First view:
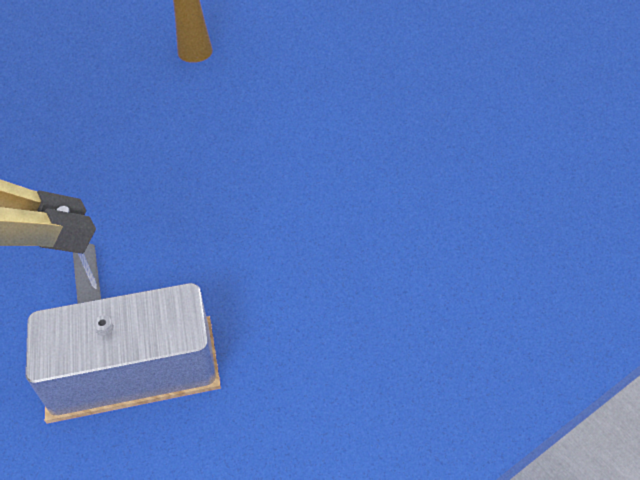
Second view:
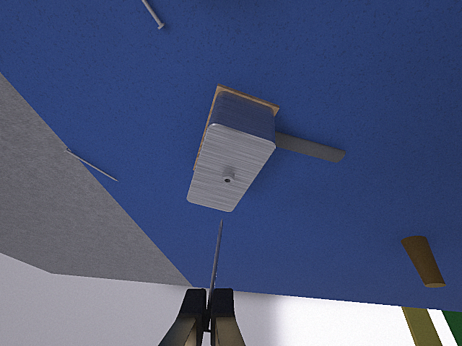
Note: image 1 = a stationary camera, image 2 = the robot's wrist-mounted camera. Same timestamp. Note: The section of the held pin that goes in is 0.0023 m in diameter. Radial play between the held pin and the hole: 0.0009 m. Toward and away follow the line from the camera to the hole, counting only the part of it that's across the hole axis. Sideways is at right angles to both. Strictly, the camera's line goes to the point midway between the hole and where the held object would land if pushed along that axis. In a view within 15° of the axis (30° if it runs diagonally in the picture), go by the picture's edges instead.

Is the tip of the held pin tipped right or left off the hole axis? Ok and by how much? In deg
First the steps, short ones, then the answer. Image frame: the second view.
Tip at (222, 218)
50 mm back along its center line: (208, 313)
If it were straight, that would be at (208, 313)
The difference has a component of 0.0 px right
At about 2.11 px/mm, that's 0.0 / 2.11 = 0.0 mm
Its back end leans asin(0.0 / 50) = 0° that way
So: 0°
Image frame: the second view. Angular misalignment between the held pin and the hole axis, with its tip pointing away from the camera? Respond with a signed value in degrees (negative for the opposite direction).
0
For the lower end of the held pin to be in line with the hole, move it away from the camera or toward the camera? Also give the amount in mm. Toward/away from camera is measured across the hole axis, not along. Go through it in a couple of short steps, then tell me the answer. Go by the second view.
The second view: tip at (222, 218), hole at (227, 180)
The first view: tip at (96, 288), hole at (102, 322)
Let g be the gap along the axis, d the offset away from the second view's camera, and s the offset to the right in the second view
s ≈ 0.0 mm
In the second view it looks 24.1 mm out along the axis: 0.79 g + 0.62 d = 24.1
In the first view it looks 3.8 mm across the axis (right is positive): 1.0 d + 0.08 s = 3.8
Solving: g = 27.5 mm, d = 3.8 mm
So: Toward, 3.8 mm
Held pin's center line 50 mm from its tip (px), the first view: (67, 221)
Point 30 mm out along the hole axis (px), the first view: (87, 288)
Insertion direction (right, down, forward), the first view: [0.01, 0.63, 0.78]
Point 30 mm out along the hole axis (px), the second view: (222, 219)
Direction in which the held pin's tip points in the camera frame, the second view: [0.10, -0.75, 0.65]
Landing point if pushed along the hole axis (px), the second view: (227, 183)
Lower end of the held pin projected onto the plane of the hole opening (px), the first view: (109, 320)
